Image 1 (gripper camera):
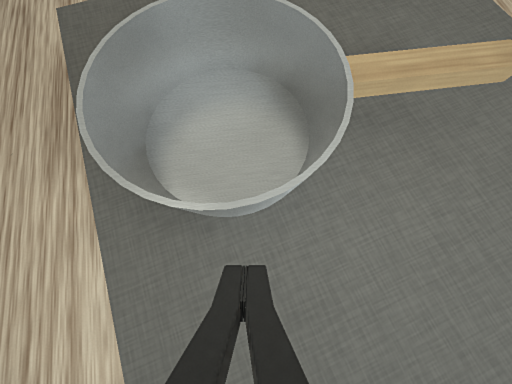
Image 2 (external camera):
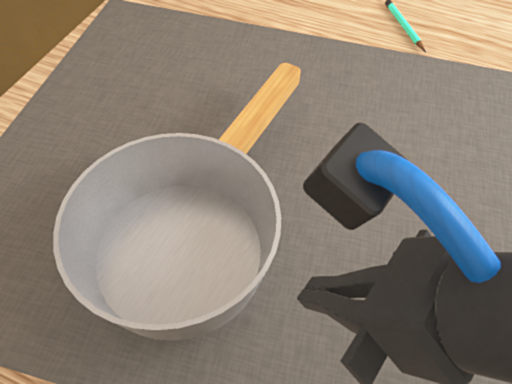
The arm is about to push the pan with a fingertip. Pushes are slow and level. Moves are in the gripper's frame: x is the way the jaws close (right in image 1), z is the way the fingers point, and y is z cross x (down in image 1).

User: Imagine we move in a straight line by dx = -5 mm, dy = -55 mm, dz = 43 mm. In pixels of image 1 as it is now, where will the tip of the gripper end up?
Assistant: [238, 149]

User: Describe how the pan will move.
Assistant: It slides along with almost no turn.

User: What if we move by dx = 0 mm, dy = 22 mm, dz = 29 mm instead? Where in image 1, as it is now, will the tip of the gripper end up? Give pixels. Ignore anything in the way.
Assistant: [247, 272]

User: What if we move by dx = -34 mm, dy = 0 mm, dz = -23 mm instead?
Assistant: [157, 313]

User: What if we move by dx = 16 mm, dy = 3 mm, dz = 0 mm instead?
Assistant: [277, 279]

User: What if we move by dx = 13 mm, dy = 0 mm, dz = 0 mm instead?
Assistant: [271, 274]

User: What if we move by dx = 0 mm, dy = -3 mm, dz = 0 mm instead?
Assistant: [245, 269]

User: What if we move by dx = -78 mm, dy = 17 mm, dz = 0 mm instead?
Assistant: [94, 302]
